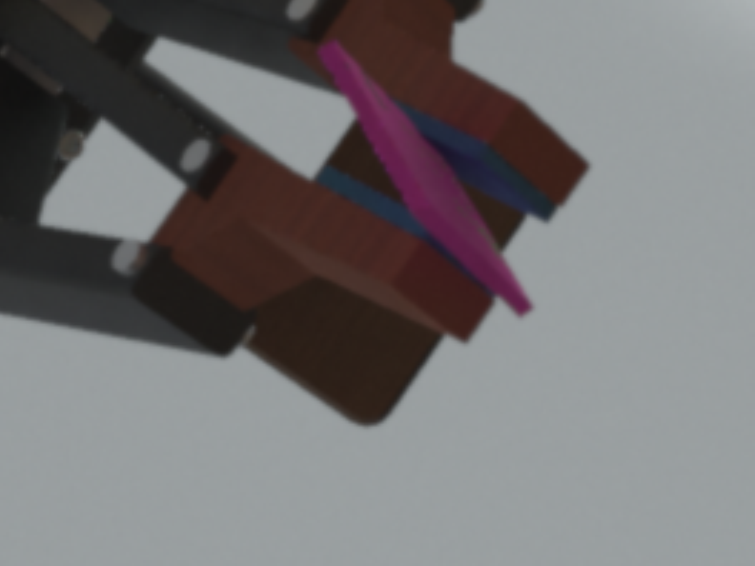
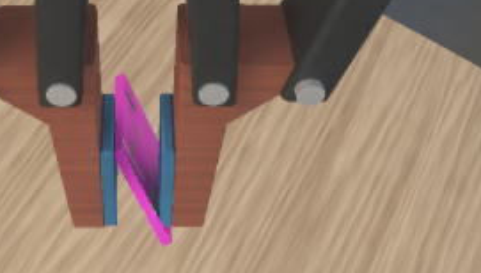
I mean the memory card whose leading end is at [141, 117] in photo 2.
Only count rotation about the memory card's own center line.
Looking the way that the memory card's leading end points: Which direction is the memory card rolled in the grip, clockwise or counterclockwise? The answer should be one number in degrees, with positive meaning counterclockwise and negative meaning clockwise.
+24
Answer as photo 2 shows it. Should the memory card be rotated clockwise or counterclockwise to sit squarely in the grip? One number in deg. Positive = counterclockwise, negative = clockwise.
-24
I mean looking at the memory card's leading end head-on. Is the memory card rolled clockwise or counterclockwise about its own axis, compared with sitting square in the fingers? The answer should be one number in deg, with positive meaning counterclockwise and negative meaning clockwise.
-24
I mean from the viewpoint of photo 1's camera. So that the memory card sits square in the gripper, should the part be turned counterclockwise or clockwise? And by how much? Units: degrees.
counterclockwise, 24°
